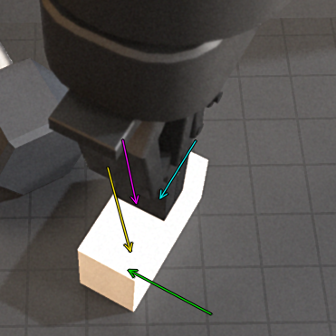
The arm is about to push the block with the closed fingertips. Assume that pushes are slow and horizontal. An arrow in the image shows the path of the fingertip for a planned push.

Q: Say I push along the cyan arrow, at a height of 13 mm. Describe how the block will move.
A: It slides along with almost no turn.
